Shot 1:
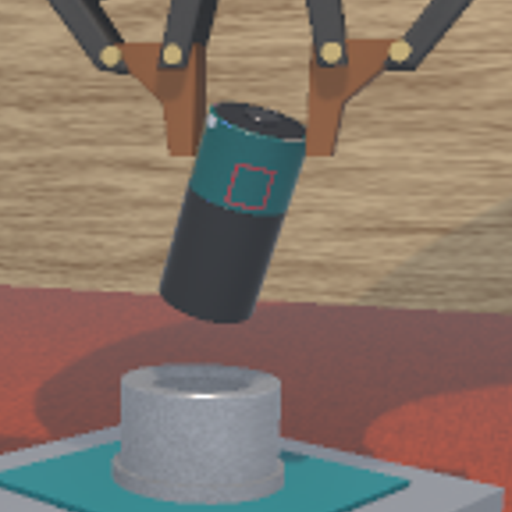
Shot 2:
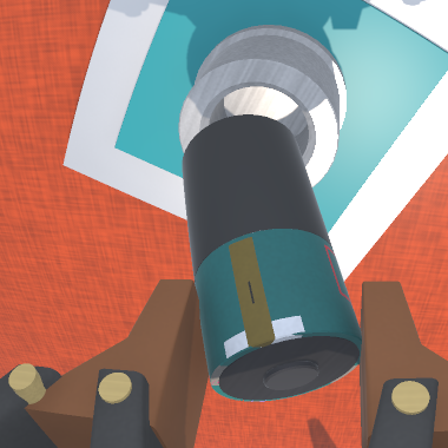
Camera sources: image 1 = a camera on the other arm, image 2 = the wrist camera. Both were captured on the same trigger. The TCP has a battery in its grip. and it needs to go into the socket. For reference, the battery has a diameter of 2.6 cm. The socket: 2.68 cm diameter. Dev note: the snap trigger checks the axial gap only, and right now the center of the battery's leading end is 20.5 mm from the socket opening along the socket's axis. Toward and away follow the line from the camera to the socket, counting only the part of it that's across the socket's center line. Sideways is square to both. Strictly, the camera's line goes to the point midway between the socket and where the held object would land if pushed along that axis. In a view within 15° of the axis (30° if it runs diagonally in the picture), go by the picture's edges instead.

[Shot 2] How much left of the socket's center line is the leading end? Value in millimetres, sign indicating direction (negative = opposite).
1.8

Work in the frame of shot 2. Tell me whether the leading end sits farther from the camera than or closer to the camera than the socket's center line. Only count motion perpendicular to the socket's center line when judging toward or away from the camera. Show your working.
Shot 2: leading end at (240, 160), socket at (256, 137)
Shot 1: leading end at (205, 300), socket at (200, 379)
Let g be the gap along the axis, d the offset away from shot 2's camera, and s the offset to the right in shot 2
s ≈ -1.8 mm
In shot 2 it looks 6.0 mm out along the axis: 0.47 g + 0.88 d + 0.01 s = 6.0
In shot 1 it looks 21.0 mm out along the axis: 0.98 g - 0.18 d - 0.11 s = 21.0
Solving: g = 20.5 mm, d = -4.1 mm
Answer: Closer

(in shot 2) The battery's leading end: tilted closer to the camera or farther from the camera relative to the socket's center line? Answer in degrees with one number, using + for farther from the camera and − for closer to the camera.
-8

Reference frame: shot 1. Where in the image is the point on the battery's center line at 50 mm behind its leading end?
(260, 119)

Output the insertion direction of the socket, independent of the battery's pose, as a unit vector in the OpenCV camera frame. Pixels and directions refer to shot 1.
[-0.01, 0.97, 0.23]

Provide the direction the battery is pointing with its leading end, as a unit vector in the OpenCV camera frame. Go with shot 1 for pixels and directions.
[-0.21, 0.83, 0.52]

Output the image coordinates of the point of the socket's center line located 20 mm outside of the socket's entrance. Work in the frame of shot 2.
(243, 177)

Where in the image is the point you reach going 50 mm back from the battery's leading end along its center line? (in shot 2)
(290, 372)

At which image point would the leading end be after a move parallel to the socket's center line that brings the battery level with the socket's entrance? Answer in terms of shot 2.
(254, 121)

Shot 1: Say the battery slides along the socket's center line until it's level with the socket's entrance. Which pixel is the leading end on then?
(203, 375)

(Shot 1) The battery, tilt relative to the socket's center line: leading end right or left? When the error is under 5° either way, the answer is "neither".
Left

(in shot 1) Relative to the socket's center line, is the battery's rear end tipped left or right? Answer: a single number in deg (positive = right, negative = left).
14
